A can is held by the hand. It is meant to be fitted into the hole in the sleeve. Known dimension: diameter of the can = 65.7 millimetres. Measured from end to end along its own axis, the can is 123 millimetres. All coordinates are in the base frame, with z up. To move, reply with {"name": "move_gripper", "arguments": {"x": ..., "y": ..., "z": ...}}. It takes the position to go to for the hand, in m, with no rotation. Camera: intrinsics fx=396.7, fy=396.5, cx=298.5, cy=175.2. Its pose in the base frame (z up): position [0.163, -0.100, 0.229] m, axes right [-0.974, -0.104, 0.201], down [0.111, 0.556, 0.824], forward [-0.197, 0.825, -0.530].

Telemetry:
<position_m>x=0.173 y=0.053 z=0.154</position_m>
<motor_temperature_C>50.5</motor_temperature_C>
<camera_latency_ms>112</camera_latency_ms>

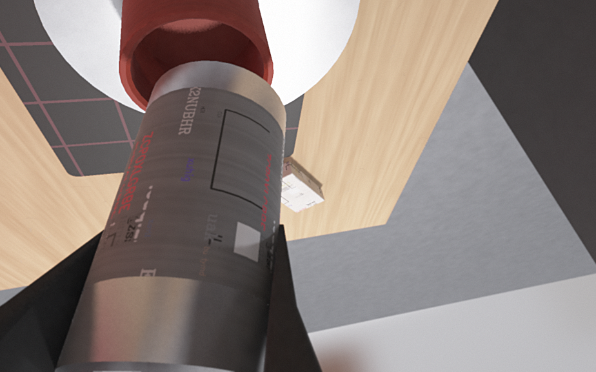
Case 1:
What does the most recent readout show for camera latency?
112 ms

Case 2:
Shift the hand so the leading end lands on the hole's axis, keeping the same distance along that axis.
{"name": "move_gripper", "arguments": {"x": 0.181, "y": 0.049, "z": 0.154}}

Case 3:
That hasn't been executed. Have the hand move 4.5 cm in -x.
{"name": "move_gripper", "arguments": {"x": 0.128, "y": 0.053, "z": 0.154}}
